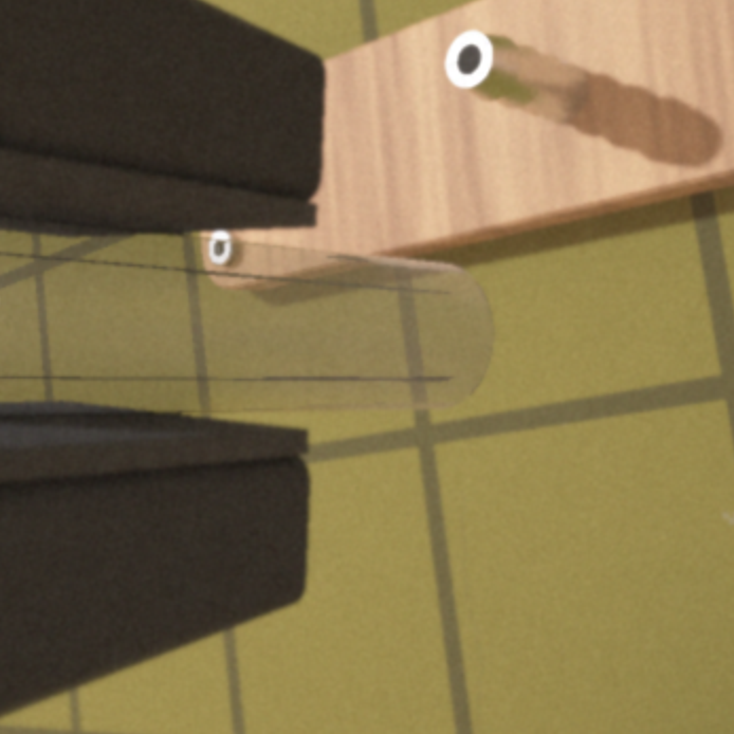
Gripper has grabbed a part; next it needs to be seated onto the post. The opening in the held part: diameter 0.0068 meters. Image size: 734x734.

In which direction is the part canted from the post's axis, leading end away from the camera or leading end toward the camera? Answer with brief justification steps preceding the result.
Leading end at (439, 336)
30 mm back along its center line: (82, 319)
If it were straight, that would be at (109, 323)
The difference has a component of 29.9 px away from the camera
At about 11.2 px/mm, that's 29.9 / 11.2 = 2.7 mm
Its back end leans asin(2.7 / 30) = 5° that way, so its leading end points toward the camera
Answer: toward
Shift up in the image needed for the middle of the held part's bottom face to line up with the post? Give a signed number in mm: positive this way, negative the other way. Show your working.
Leading end at (439, 336), post at (469, 59)
Gap along the axis ≈ 17.3 mm
Pushed straight on, it lands at (560, 341)
Its miss has a component of 256.1 px down in the image
Scale that way ≈ 11.25 px/mm
Offset = 256.1 / 11.25 = 22.8 mm
Answer: +22.8
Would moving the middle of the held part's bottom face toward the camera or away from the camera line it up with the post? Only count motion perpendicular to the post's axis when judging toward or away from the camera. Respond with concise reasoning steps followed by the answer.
Leading end at (439, 336), post at (469, 59)
Gap along the axis ≈ 17.3 mm
Pushed straight on, it lands at (560, 341)
Its miss has a component of 152.0 px toward the camera
Scale that way ≈ 9.29 px/mm
Offset = 152.0 / 9.29 = 16.4 mm
Answer: away
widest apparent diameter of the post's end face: 55 px
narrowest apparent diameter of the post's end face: 41 px
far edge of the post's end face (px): (448, 57)
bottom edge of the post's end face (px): (463, 85)
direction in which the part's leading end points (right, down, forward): [0.73, 0.04, 0.68]
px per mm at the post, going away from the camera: 8.5
